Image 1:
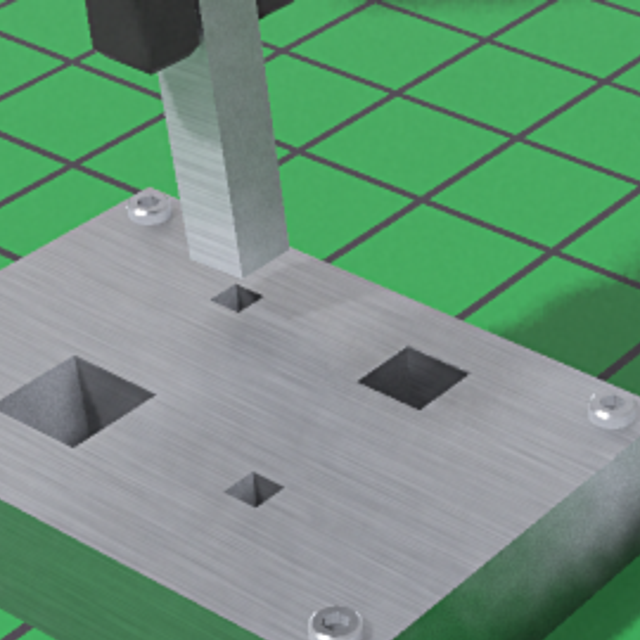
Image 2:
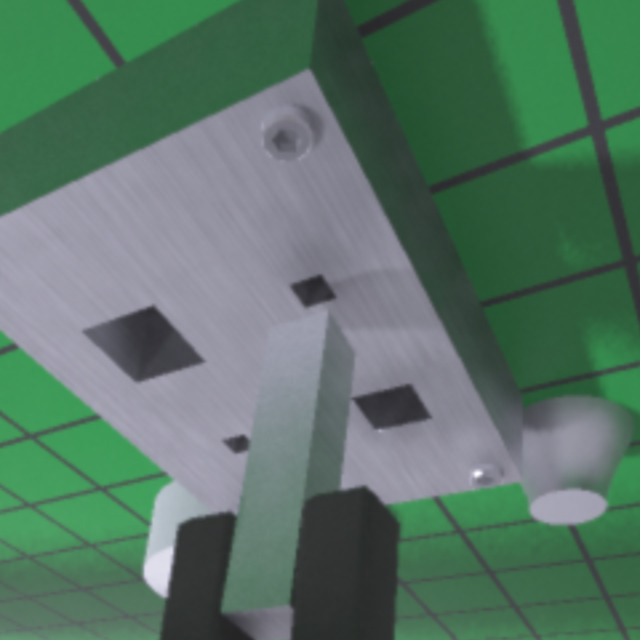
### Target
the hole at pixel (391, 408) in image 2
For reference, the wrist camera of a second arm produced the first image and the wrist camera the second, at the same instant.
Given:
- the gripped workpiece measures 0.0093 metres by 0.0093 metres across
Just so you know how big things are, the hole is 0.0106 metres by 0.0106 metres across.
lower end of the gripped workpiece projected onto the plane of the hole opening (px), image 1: (245, 303)
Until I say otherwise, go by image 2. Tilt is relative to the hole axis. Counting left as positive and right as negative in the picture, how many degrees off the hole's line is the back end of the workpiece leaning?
2°
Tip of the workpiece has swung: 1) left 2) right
2
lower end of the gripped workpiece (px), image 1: (240, 254)
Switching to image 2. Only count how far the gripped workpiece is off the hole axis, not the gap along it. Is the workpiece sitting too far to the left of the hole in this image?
Yes
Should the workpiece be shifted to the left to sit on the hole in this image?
No
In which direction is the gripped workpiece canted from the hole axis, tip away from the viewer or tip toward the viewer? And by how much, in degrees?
away, 2°
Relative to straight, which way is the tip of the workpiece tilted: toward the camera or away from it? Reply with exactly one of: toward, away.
away
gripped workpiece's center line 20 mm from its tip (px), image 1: (217, 106)
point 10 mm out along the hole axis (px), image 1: (410, 308)
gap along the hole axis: 7.3 mm
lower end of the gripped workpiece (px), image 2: (312, 340)
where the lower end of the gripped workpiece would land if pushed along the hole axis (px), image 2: (316, 300)
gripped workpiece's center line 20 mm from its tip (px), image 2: (296, 457)
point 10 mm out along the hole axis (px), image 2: (389, 458)
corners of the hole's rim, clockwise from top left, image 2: (351, 398), (410, 383), (432, 418), (375, 431)
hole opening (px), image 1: (413, 376)
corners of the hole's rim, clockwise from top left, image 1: (355, 380), (407, 345), (470, 372), (419, 409)
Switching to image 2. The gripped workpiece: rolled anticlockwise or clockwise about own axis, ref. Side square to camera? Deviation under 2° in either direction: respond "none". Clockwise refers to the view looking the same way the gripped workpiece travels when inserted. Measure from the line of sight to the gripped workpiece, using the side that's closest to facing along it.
anticlockwise
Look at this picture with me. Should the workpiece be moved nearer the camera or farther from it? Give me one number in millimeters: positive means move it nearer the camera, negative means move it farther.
-25.8 mm
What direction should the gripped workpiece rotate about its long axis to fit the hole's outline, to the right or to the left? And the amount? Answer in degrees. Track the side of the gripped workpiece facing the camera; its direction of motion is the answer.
0°
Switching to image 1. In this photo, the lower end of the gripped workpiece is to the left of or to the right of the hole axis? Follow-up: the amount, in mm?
left, 21.3 mm
